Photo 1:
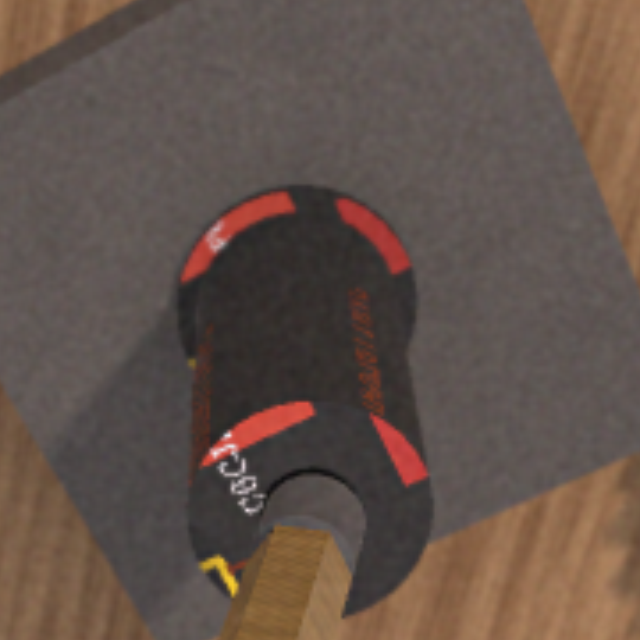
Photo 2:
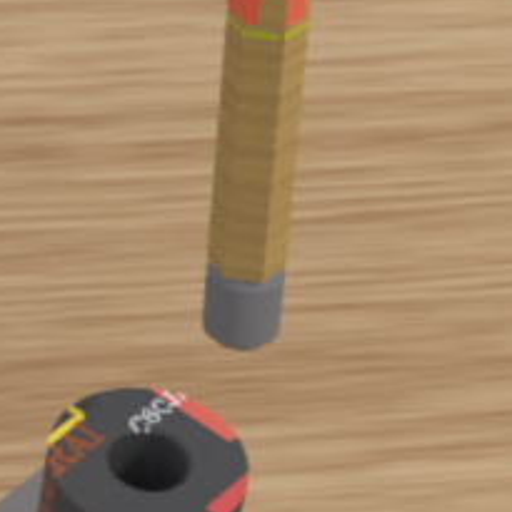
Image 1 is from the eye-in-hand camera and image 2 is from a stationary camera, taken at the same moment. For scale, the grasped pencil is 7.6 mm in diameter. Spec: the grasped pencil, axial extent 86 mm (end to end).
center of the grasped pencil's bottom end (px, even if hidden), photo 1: [316, 515]
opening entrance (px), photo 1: [309, 516]
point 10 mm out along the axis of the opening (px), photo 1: [313, 574]
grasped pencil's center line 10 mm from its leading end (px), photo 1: [296, 579]
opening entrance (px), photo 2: [148, 459]
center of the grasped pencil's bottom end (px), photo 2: [239, 334]
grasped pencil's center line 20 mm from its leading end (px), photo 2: [254, 163]
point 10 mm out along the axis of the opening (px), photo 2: [161, 390]
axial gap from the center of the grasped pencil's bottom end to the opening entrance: 15.5 mm
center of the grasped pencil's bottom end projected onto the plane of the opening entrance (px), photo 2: [217, 441]
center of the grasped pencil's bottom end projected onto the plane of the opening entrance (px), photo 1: [310, 428]
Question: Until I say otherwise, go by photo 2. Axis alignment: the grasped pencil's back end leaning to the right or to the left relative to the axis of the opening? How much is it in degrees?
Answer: 5° left
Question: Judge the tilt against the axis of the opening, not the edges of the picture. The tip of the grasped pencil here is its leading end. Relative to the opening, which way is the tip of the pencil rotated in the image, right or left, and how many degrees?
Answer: Right, 5 degrees
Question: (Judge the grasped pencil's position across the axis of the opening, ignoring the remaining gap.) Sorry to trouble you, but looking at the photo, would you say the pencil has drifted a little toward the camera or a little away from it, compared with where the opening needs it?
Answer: away
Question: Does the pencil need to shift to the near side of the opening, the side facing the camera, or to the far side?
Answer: near
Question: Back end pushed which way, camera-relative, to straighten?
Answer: Toward the camera.
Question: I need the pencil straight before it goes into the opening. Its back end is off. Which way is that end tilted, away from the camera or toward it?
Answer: Away from the camera.
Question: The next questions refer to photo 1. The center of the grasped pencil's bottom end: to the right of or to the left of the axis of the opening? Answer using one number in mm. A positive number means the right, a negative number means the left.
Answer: 0.5
